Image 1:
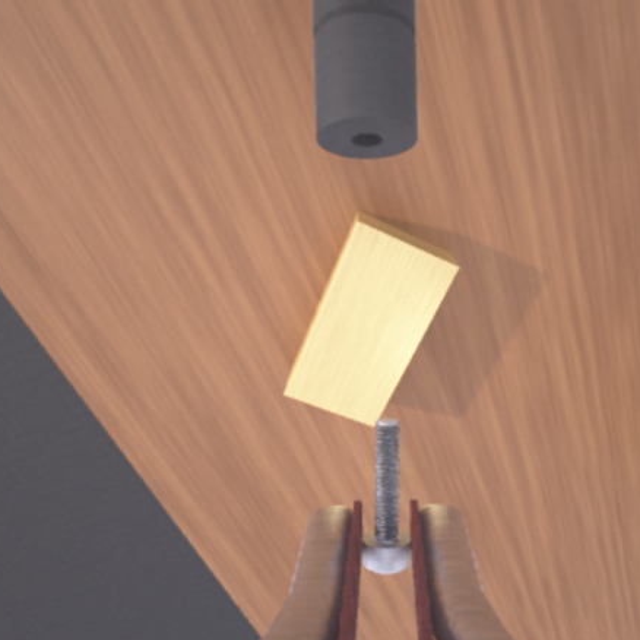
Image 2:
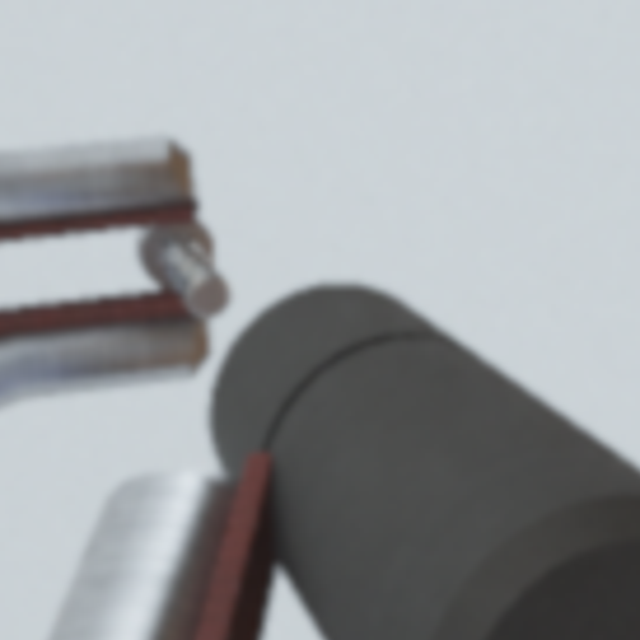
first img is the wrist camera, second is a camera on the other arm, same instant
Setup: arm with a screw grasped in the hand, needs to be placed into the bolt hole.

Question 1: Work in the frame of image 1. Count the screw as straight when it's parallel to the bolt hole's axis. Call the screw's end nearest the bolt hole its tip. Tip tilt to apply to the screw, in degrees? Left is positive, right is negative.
+1.9°
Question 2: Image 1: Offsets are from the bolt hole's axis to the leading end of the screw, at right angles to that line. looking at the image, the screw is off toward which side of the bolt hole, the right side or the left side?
the right side
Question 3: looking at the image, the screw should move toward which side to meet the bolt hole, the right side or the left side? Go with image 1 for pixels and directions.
the left side
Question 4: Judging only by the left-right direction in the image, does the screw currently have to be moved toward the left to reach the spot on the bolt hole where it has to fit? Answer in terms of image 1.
Yes
